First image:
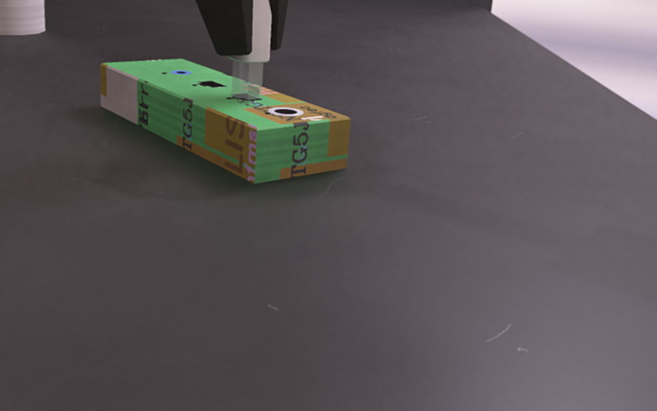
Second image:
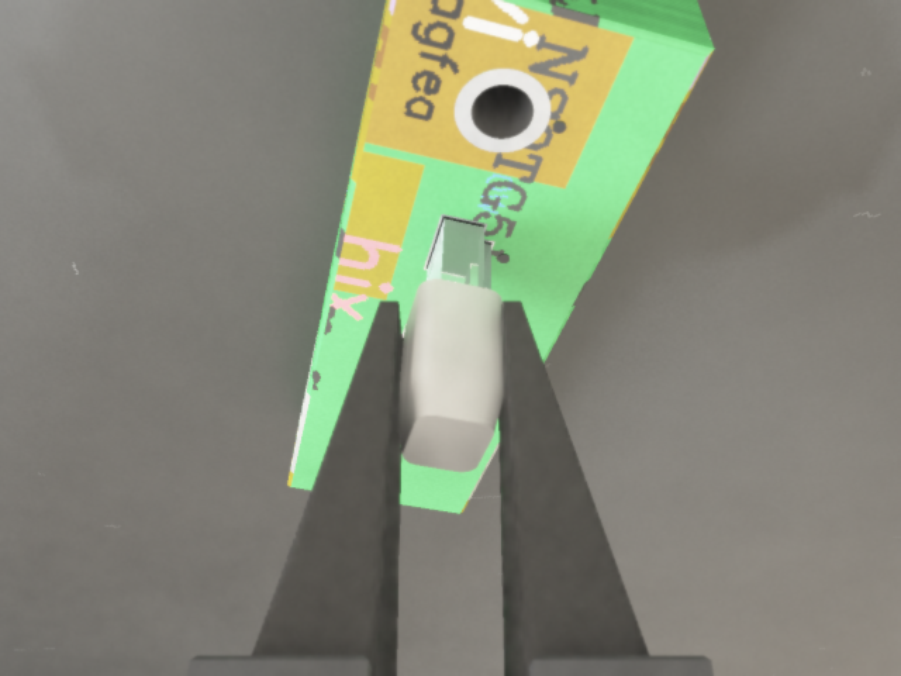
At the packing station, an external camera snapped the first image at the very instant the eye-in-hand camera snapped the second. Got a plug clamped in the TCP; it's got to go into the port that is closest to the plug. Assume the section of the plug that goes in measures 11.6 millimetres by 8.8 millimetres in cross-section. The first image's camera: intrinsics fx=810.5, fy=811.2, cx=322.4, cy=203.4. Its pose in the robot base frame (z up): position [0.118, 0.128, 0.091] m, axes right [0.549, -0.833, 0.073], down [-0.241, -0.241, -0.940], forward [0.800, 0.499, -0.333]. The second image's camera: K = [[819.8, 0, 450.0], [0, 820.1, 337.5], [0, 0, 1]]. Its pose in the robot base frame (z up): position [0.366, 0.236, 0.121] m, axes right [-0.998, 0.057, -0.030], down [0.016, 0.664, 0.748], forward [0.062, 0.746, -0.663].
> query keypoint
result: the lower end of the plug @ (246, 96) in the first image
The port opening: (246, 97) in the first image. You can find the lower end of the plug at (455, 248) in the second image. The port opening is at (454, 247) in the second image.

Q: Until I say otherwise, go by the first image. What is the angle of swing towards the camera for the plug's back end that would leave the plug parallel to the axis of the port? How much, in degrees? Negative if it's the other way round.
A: 0
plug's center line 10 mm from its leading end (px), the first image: (247, 72)
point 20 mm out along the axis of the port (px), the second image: (451, 337)
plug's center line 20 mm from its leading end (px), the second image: (451, 338)
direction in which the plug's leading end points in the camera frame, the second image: [0.03, -0.75, 0.66]
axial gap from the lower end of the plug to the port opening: 0.2 mm
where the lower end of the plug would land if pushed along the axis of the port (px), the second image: (455, 247)
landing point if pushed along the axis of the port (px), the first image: (246, 97)

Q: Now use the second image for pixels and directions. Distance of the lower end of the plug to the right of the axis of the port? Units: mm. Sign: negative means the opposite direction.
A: 0.1
